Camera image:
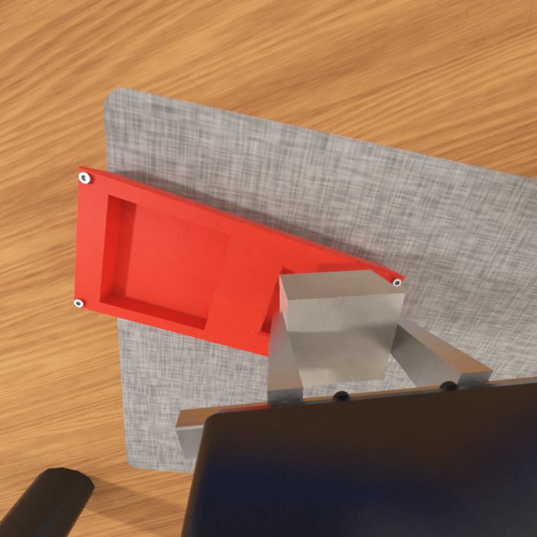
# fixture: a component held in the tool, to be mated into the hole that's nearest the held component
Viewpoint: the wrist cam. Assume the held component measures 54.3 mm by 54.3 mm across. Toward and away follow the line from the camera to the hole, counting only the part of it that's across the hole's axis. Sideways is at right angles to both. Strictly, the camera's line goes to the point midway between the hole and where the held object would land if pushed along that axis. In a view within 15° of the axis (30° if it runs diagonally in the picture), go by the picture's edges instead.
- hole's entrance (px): (306, 313)
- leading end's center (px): (322, 311)
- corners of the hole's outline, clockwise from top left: (284, 269), (355, 291), (324, 350), (260, 332)
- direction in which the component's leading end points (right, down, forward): [-0.08, -0.36, 0.93]
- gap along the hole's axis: 23 mm
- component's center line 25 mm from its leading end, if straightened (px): (335, 337)
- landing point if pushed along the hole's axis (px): (313, 295)
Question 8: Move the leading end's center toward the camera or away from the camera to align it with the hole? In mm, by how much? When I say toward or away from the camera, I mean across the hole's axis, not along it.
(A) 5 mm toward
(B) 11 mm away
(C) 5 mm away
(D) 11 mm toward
B
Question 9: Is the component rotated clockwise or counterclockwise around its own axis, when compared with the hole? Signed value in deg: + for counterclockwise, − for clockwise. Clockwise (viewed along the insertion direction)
+20.4
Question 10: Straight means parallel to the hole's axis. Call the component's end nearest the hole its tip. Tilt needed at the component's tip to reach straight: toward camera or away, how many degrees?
Away, 3.9°
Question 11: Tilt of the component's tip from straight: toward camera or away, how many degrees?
Toward, 3.9°
